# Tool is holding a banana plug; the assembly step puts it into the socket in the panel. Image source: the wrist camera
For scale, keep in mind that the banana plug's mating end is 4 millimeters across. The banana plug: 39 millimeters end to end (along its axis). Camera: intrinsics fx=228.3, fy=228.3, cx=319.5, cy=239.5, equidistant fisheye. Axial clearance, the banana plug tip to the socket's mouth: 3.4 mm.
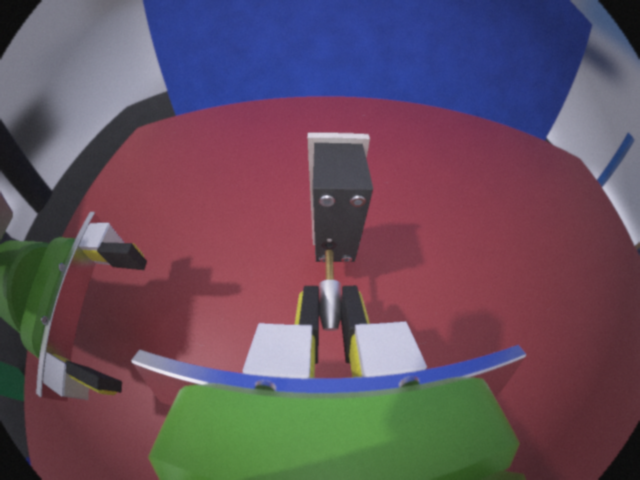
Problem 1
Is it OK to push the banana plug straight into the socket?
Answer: Yes. It's lined up and straight, so push it straight in.

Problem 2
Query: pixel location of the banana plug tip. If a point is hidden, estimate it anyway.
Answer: (329, 250)

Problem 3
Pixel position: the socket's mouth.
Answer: (329, 245)

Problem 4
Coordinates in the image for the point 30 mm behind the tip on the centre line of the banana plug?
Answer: (330, 309)

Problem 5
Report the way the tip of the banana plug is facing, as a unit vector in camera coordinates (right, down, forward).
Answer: [0.00, -0.83, 0.55]

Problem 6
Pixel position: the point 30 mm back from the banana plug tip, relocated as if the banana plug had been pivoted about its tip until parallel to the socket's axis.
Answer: (330, 309)

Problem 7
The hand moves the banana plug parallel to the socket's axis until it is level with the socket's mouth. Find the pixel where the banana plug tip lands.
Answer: (329, 245)

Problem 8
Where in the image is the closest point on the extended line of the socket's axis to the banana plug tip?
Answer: (329, 250)
